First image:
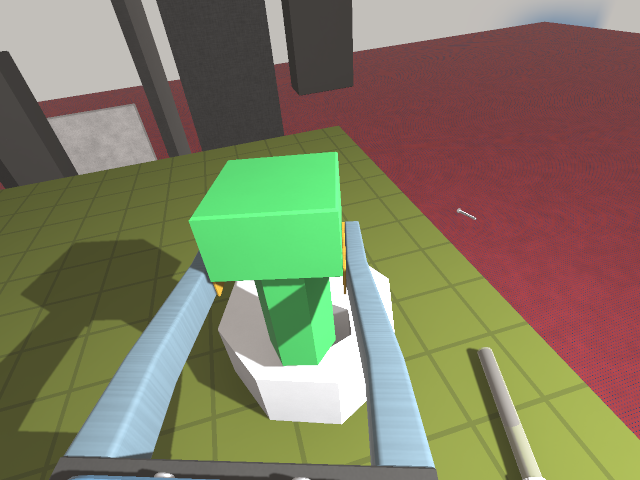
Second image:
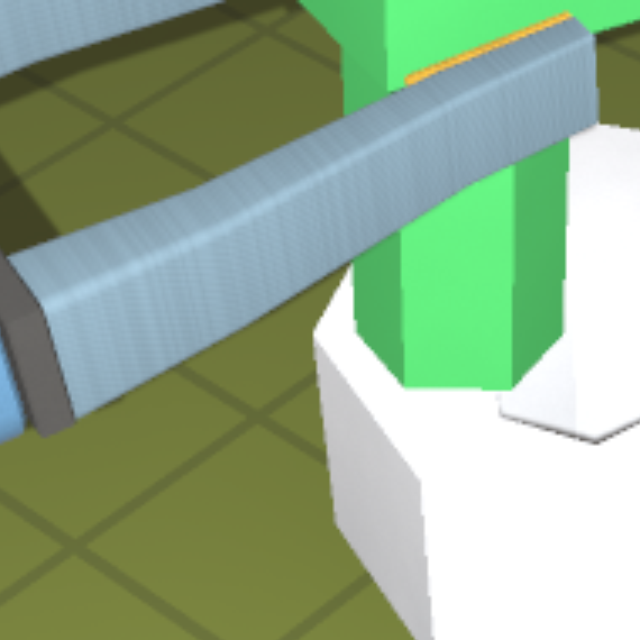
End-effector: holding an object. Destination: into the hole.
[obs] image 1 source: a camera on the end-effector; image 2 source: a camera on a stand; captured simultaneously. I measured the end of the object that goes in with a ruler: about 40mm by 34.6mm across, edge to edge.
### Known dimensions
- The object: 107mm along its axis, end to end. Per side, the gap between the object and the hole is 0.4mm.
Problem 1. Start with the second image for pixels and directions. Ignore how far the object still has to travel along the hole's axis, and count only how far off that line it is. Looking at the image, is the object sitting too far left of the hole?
Yes
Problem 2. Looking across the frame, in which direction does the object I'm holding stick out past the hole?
To the left.
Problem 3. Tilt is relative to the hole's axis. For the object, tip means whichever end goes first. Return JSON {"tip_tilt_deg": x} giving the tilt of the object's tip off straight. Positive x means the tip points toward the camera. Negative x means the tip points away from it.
{"tip_tilt_deg": 3}
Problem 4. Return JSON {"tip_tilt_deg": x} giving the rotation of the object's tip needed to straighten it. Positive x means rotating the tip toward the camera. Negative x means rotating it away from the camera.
{"tip_tilt_deg": -3}
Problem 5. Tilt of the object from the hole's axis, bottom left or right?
left
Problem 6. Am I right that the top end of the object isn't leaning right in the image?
No
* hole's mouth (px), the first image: [323, 323]
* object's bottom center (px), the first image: [302, 340]
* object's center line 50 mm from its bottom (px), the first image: [291, 278]
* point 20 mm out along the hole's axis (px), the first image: [321, 304]
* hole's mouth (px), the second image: [585, 375]
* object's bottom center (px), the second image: [459, 333]
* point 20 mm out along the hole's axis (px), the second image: [584, 294]
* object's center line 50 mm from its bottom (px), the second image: [457, 101]
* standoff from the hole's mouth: 0.012 m
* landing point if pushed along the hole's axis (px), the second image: [462, 380]
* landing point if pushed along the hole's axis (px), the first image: [304, 351]
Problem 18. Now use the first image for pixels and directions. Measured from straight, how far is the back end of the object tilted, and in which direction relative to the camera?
3°, away from the camera
